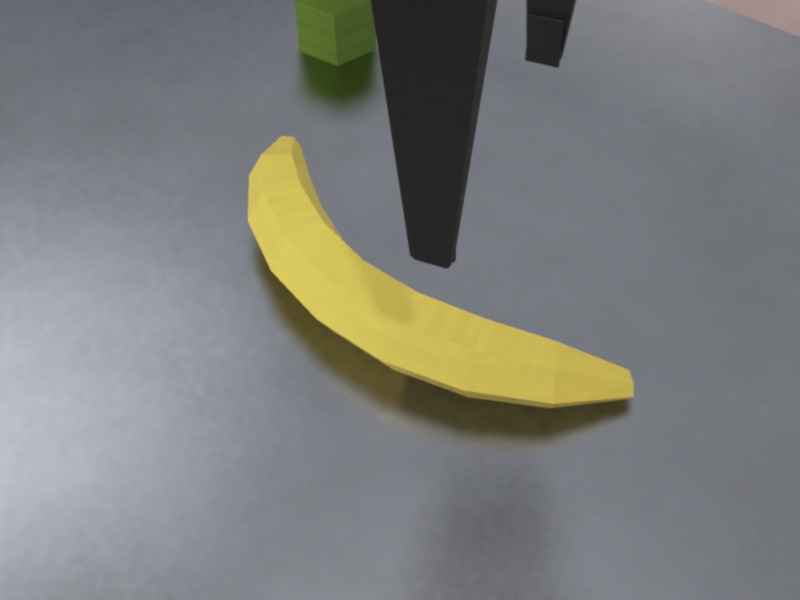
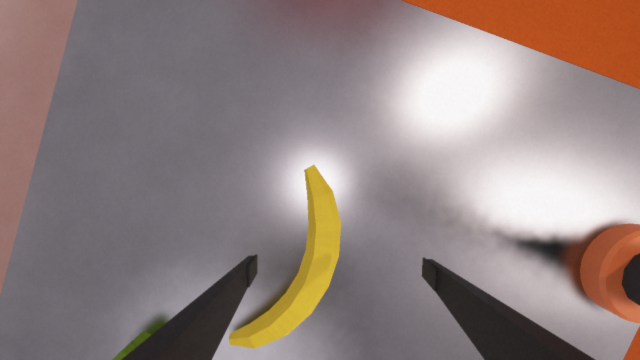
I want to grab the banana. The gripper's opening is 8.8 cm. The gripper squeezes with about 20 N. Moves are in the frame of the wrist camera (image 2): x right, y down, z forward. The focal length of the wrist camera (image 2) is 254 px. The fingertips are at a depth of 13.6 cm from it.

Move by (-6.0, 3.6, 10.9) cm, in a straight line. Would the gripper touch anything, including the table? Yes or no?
Yes

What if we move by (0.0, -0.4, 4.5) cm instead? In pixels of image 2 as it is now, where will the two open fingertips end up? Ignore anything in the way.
(273, 237) and (396, 239)

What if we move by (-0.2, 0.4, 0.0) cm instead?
(254, 271) and (418, 275)

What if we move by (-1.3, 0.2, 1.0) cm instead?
(239, 261) and (392, 265)

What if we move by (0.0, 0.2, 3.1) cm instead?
(269, 251) and (403, 254)
